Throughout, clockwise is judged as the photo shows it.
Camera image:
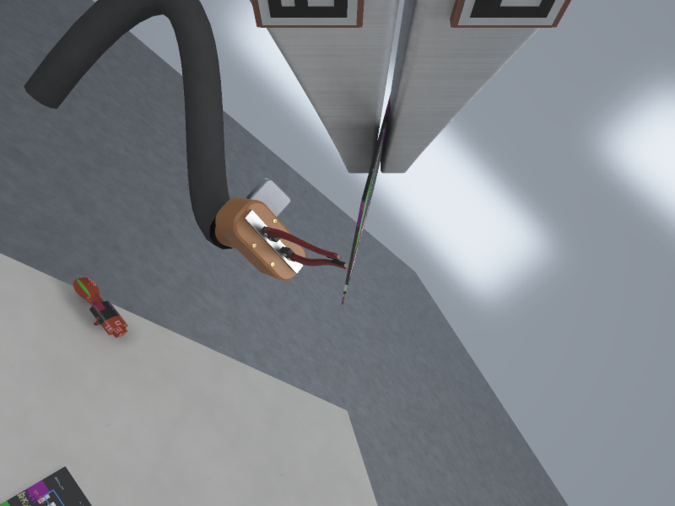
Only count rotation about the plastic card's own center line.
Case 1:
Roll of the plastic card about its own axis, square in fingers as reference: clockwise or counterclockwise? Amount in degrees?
15° clockwise
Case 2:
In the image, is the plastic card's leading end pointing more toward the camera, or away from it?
Away
